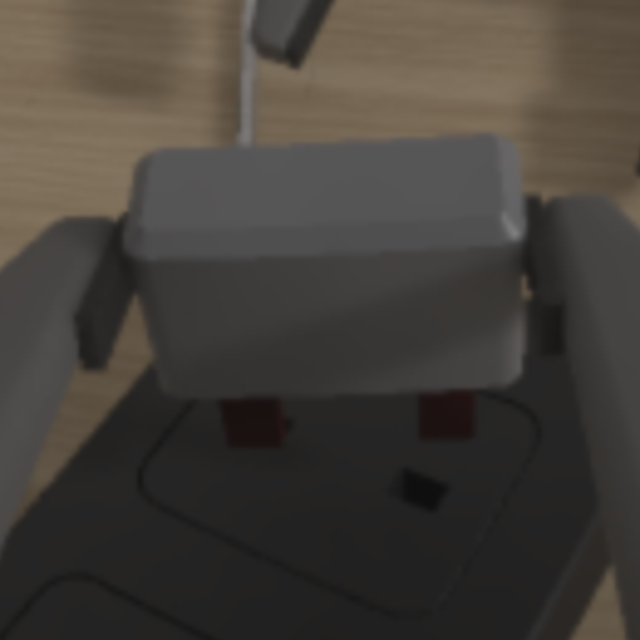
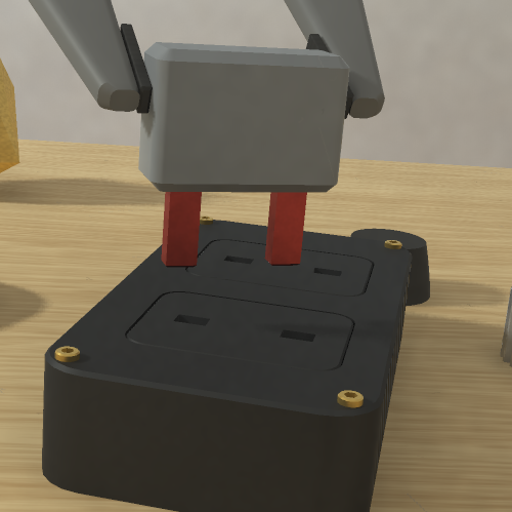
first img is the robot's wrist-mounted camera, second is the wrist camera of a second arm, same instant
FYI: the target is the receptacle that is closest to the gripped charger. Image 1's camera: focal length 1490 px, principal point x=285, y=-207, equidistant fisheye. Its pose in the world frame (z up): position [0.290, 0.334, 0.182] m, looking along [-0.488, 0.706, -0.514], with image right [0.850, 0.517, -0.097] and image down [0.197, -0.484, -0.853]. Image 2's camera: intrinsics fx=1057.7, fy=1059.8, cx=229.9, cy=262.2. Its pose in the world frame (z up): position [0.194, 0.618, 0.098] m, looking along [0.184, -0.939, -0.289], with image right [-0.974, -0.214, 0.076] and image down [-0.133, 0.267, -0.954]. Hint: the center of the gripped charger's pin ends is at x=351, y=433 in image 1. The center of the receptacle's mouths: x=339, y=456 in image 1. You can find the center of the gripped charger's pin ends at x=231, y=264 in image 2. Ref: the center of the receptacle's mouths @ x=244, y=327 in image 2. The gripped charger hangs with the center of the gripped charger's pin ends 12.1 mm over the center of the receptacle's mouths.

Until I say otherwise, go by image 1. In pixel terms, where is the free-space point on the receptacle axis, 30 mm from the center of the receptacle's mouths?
x=319, y=309
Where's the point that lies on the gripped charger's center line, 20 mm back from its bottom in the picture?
x=339, y=329
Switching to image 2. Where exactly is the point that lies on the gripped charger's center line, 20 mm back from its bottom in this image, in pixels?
x=238, y=167
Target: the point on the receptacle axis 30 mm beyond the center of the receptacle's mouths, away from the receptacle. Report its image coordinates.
x=256, y=183
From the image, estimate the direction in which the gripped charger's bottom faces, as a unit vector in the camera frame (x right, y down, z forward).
[-0.08, 0.95, 0.29]
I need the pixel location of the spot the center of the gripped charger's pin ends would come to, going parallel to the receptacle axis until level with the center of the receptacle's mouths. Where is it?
x=226, y=320
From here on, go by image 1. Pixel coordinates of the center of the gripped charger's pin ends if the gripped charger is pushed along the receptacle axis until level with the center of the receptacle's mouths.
x=358, y=487
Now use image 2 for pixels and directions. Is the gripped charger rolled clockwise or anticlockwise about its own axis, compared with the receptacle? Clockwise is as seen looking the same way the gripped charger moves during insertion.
Anticlockwise
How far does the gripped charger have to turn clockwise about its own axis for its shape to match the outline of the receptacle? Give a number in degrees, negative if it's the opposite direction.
29
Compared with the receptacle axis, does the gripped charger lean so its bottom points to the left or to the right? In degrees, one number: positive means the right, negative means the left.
0
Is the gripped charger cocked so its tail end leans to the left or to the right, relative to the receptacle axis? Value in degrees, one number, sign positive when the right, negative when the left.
0
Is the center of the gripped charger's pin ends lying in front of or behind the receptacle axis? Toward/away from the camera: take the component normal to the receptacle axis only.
Behind
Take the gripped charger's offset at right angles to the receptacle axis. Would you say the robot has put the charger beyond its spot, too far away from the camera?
Yes
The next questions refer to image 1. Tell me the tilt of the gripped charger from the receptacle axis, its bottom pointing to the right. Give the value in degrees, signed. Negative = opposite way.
0
